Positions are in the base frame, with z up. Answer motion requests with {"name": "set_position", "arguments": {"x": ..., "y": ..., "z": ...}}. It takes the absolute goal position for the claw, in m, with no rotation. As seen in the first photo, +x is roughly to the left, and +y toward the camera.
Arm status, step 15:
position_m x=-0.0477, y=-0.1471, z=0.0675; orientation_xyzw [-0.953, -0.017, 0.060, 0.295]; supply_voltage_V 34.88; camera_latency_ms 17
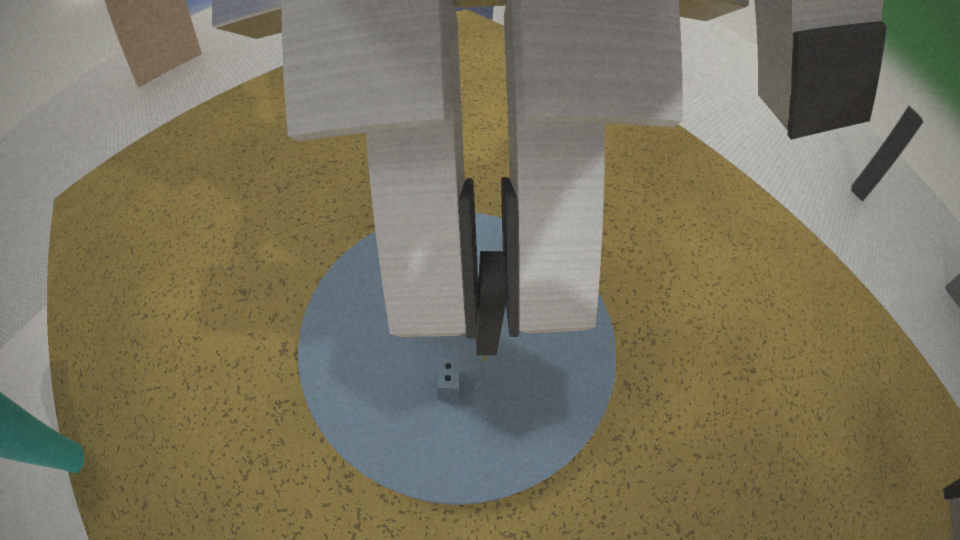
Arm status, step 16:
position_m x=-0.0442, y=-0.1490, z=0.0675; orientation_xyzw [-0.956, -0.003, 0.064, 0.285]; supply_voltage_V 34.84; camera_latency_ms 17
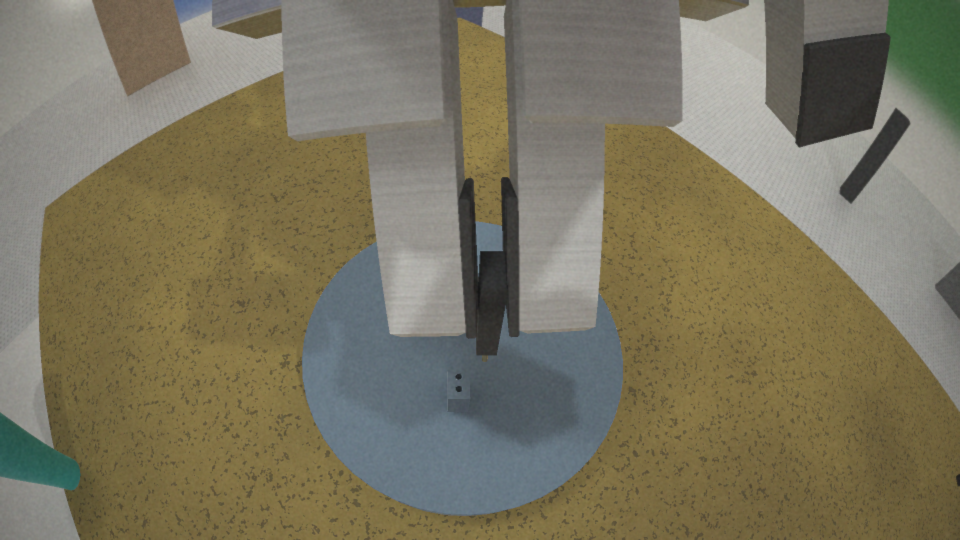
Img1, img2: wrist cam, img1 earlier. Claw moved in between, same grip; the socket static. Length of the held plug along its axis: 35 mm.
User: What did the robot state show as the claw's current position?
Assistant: x=-0.0442, y=-0.1490, z=0.0675
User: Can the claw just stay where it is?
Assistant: {"name": "set_position", "arguments": {"x": -0.0442, "y": -0.1490, "z": 0.0675}}
